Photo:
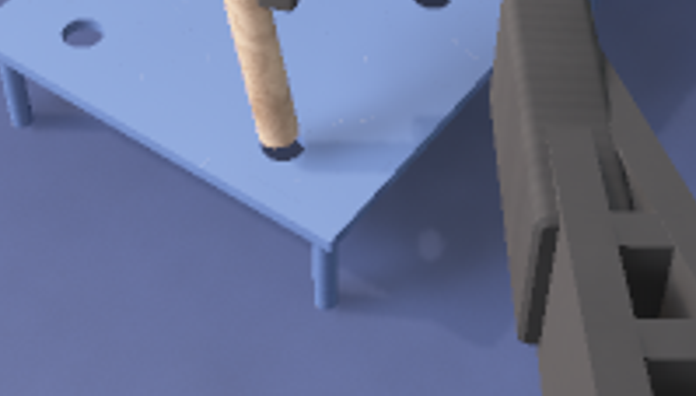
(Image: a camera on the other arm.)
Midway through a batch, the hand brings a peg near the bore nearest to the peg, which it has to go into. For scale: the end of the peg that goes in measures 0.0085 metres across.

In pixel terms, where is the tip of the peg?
x=279, y=133
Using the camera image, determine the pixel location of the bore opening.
x=283, y=144
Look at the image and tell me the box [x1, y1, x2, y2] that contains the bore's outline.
[260, 127, 305, 161]
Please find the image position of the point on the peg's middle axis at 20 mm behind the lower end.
x=261, y=60
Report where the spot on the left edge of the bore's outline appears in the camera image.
x=260, y=145
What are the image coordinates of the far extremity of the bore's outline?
x=282, y=127
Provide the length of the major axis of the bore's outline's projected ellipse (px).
45
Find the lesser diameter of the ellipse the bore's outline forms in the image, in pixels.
33
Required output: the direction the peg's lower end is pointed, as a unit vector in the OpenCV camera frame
[0.12, 0.76, 0.64]
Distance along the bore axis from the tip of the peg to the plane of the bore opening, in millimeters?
6.4 mm
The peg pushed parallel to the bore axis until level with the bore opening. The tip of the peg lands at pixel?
x=280, y=154
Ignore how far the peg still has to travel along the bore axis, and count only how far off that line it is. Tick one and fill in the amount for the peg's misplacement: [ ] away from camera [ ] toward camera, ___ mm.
Toward camera, 2.6 mm
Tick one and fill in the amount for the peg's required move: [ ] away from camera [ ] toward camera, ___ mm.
Away from camera, 2.6 mm
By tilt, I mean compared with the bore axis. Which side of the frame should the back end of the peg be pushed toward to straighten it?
Right
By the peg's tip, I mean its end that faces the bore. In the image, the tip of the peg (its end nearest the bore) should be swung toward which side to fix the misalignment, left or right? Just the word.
left
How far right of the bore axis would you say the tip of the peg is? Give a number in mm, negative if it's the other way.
-0.6
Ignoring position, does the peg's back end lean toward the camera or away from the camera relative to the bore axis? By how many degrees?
6° away
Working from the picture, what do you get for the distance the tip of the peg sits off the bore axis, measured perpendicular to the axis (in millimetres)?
2.7
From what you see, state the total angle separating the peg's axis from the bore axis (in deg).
10
